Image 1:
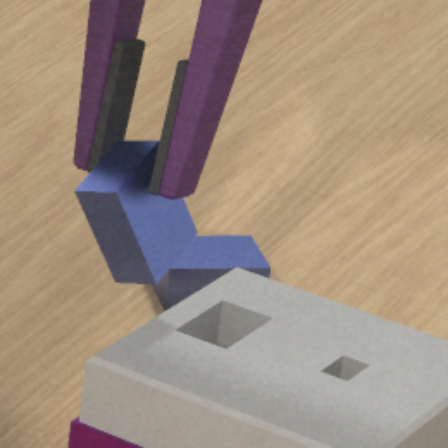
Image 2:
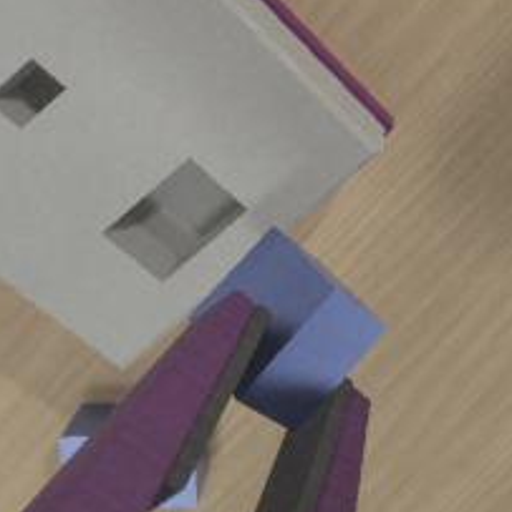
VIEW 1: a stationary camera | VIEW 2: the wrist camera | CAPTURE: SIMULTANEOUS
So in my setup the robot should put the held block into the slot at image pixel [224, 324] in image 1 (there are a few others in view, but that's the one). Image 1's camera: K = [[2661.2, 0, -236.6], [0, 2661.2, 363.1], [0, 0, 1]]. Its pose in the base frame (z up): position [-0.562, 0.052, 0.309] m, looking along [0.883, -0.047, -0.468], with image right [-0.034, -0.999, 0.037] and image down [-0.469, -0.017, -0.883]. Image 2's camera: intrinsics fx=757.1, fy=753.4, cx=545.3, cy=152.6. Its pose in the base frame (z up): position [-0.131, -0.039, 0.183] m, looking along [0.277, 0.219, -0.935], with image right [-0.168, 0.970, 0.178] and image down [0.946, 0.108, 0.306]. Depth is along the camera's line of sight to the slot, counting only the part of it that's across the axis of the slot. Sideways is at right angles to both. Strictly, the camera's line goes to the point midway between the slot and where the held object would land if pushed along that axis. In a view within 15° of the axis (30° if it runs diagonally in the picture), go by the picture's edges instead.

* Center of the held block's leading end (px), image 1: (156, 257)
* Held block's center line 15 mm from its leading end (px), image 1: (131, 199)
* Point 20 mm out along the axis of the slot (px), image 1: (236, 236)
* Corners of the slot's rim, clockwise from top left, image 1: (174, 330), (222, 300), (273, 318), (226, 349)
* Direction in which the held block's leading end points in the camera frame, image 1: [0.41, 0.77, 0.49]
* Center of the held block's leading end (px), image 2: (257, 288)
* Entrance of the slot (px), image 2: (175, 221)
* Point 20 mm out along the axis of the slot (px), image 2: (134, 279)
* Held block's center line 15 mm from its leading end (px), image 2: (292, 332)
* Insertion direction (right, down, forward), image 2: [-0.18, -0.31, 0.94]
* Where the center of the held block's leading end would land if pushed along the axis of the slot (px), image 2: (271, 251)
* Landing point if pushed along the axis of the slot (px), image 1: (149, 314)

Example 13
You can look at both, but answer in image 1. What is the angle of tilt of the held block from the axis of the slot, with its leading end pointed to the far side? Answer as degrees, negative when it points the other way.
10

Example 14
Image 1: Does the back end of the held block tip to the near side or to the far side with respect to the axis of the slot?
Near side

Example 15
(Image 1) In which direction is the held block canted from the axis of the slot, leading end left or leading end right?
Right

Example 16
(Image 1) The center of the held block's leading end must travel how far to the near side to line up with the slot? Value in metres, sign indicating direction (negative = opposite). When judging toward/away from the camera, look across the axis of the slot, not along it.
0.0005

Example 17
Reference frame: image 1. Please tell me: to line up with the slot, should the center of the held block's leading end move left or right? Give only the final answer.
Right

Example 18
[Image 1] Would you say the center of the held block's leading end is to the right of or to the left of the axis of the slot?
Left
